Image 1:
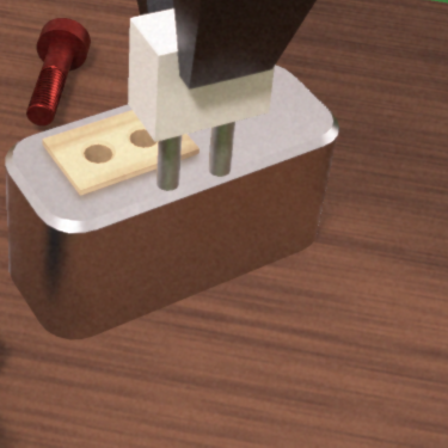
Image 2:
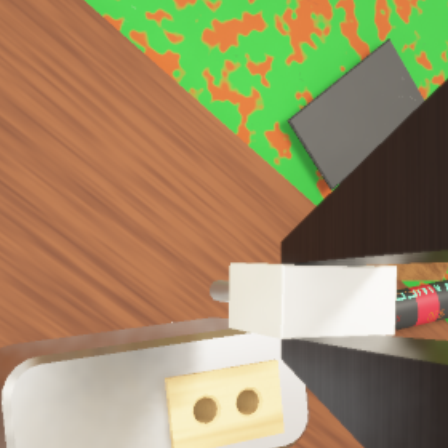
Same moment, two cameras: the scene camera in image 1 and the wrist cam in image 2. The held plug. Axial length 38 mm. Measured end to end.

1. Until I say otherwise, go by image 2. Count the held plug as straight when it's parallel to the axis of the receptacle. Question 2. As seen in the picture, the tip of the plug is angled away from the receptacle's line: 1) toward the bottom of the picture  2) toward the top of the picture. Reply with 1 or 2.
2

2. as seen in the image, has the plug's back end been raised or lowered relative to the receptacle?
it's been lowered.

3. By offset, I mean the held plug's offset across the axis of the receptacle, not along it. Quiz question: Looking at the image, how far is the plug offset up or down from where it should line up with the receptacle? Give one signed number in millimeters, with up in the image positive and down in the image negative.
+28 mm

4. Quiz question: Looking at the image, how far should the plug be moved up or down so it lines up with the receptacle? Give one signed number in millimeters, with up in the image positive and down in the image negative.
-28 mm

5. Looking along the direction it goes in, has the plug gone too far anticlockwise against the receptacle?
No

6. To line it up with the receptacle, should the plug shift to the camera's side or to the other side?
the other side
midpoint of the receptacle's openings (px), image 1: [121, 143]
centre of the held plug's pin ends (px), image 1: [193, 176]
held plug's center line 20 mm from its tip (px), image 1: [199, 99]
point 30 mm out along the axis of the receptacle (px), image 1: [126, 39]
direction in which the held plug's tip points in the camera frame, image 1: [-0.05, 0.77, 0.64]
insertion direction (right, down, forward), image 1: [-0.08, 0.74, 0.67]
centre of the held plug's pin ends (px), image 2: [242, 290]
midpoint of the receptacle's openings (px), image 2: [228, 406]
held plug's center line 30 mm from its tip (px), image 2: [315, 298]
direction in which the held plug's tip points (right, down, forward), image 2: [-0.40, -0.05, 0.91]
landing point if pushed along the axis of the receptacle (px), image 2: [215, 290]
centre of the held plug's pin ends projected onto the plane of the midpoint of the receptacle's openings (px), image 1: [188, 223]

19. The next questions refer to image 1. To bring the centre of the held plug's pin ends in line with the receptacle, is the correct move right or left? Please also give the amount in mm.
left, 16 mm

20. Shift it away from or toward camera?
Away
